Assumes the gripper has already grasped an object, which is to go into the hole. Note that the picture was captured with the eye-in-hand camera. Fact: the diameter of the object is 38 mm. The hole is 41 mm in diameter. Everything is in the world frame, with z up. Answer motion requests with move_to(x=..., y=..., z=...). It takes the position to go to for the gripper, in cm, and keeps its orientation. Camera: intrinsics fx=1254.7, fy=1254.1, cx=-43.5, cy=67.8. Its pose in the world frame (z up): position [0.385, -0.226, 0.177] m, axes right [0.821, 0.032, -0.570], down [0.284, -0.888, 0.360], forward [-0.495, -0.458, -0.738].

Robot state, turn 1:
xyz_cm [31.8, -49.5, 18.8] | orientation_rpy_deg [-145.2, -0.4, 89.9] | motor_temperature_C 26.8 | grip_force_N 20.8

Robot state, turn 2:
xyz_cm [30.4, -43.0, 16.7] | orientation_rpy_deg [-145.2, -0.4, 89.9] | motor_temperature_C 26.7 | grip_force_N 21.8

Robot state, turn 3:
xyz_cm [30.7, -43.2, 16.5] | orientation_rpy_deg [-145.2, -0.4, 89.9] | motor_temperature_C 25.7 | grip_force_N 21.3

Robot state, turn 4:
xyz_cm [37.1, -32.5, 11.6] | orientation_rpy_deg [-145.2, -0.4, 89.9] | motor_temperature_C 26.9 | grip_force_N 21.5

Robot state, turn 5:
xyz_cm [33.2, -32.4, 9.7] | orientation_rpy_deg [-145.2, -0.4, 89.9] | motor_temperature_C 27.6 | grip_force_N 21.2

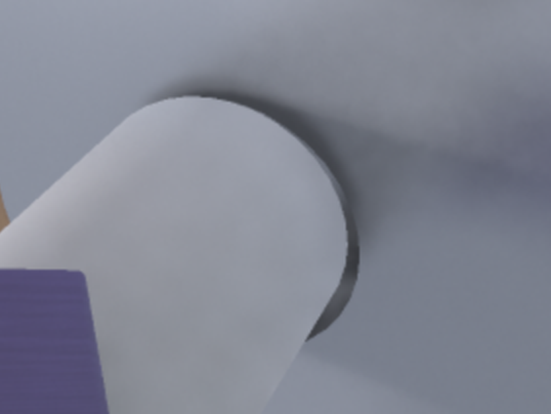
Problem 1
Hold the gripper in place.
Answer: move_to(x=33.2, y=-32.4, z=9.7)

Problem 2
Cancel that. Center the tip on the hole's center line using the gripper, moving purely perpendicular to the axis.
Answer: move_to(x=33.2, y=-32.7, z=9.7)
